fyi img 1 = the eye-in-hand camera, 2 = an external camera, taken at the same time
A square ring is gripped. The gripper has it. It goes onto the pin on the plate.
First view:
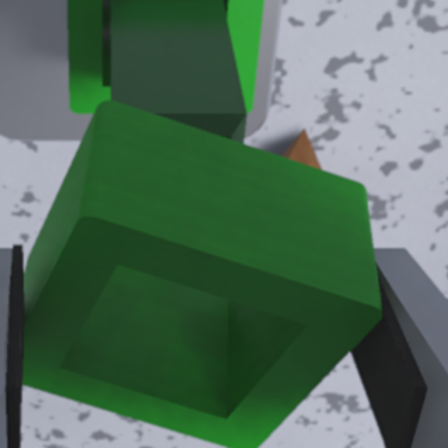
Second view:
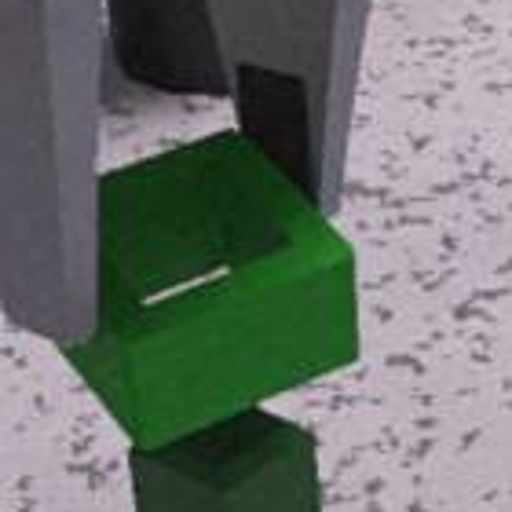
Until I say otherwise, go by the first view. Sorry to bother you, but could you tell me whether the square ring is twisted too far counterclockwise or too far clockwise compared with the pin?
Clockwise
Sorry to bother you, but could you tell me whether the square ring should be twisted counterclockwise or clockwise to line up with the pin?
Counterclockwise
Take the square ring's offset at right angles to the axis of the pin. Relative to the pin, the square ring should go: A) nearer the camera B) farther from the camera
B
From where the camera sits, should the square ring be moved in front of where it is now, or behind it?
behind
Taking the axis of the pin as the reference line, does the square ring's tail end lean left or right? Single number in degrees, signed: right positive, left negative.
-7
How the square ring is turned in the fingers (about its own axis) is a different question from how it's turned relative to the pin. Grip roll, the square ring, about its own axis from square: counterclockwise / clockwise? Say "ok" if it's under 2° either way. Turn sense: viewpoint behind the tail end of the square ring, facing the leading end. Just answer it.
Clockwise
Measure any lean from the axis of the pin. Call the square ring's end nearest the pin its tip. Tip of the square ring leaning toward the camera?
Yes
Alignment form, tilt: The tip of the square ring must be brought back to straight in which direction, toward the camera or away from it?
The tip must be brought back 6° away from the camera.
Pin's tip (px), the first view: (177, 175)
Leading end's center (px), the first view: (184, 226)
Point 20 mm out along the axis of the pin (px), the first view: (188, 286)
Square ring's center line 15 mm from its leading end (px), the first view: (177, 333)
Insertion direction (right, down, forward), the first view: [0.05, -0.55, 0.83]
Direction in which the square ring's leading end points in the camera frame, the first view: [0.16, -0.64, 0.75]
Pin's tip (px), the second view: (219, 427)
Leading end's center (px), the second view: (194, 337)
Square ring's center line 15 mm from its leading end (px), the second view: (183, 242)
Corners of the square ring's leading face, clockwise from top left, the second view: (28, 314), (243, 231), (365, 360), (140, 455)
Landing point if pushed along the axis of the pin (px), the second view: (204, 421)
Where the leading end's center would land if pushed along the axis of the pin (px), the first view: (177, 160)
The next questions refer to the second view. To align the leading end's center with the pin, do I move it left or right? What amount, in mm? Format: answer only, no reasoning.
Right, 1.8 mm
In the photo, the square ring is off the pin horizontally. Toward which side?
The left side
